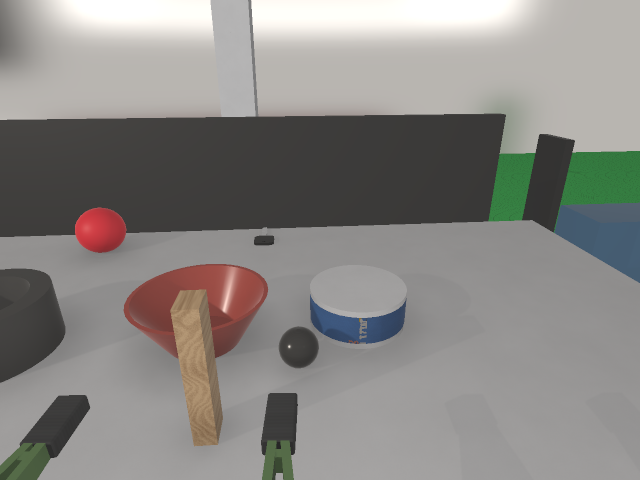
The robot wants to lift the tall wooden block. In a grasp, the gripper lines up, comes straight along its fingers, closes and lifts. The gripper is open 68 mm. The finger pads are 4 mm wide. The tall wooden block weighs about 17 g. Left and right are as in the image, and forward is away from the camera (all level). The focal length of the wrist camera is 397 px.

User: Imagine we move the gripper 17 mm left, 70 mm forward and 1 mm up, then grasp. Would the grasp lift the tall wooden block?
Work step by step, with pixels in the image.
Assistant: Open fingertips: (126, 302) and (252, 300)
Their height above the table: 94 mm
Way in: clear.
The fingers overlap it by 12 mm from their tips.
Width at the pads: 14 mm
Once gripped, the pads press on it head-on.
Weight: about 17 g
Center of mass: (199, 370)
The pads can hold that.
Answer: Yes
